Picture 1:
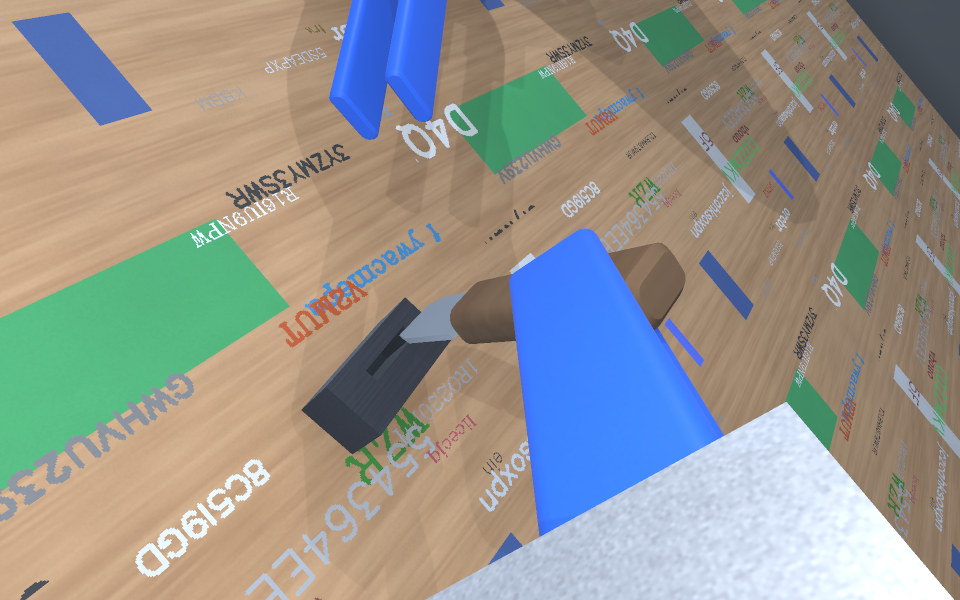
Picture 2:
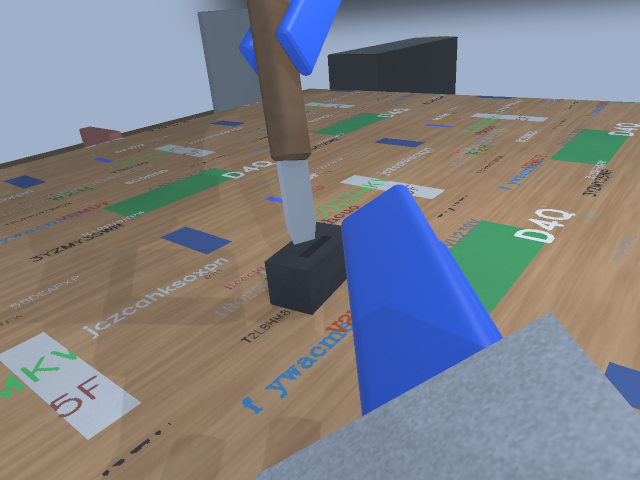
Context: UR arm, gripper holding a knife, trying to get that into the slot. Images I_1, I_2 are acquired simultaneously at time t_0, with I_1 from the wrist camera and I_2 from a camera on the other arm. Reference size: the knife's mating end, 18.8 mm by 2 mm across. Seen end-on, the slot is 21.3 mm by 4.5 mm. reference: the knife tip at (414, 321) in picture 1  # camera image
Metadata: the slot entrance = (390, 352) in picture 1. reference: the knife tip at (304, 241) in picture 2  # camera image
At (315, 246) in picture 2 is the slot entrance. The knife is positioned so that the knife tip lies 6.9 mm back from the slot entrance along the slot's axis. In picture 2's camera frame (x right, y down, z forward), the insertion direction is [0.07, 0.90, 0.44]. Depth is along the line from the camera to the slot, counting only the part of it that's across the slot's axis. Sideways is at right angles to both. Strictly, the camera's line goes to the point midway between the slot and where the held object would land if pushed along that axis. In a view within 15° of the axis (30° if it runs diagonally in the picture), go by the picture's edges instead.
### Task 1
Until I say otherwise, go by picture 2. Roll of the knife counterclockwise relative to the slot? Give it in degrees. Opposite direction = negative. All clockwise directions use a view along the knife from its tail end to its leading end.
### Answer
-1
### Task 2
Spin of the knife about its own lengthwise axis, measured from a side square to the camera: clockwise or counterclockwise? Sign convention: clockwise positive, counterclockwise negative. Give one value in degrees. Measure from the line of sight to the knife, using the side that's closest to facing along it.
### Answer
35
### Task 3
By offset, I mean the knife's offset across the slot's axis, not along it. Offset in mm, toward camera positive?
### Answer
9 mm
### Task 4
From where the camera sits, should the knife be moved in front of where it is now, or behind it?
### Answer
behind
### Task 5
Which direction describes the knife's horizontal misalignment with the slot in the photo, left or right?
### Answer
Left
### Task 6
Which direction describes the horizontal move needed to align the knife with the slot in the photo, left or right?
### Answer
Right
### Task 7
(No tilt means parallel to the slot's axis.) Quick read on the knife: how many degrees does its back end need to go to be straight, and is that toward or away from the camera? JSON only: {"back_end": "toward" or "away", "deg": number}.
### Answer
{"back_end": "toward", "deg": 20}
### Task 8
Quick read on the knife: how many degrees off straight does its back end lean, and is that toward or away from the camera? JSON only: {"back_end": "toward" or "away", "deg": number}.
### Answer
{"back_end": "away", "deg": 20}
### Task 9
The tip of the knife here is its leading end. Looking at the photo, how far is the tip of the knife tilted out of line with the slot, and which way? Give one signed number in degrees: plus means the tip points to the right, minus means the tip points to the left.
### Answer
3°
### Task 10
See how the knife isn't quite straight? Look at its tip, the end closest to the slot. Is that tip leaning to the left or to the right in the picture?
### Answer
Right
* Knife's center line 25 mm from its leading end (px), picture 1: (457, 315)
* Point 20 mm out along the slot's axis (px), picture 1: (421, 325)
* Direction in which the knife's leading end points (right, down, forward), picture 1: [-0.56, 0.10, 0.82]
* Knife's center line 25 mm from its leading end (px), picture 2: (295, 180)
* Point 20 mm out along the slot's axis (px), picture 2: (311, 202)
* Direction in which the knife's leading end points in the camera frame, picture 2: [0.15, 0.98, 0.10]
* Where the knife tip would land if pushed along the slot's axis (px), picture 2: (306, 256)
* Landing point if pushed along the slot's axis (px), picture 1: (404, 330)
